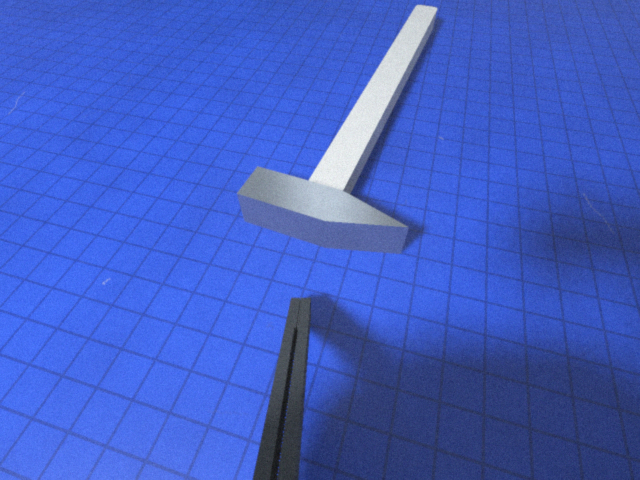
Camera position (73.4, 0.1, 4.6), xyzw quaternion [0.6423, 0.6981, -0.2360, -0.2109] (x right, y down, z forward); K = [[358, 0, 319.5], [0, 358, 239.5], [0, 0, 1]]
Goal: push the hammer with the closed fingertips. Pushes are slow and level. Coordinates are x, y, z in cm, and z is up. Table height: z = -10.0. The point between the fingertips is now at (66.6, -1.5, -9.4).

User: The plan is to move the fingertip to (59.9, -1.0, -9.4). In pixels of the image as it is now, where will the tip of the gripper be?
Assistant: (324, 195)

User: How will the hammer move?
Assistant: It slides along with almost no turn.

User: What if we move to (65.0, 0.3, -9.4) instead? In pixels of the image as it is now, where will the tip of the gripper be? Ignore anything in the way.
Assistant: (344, 279)

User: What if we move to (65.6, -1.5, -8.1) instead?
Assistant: (302, 272)
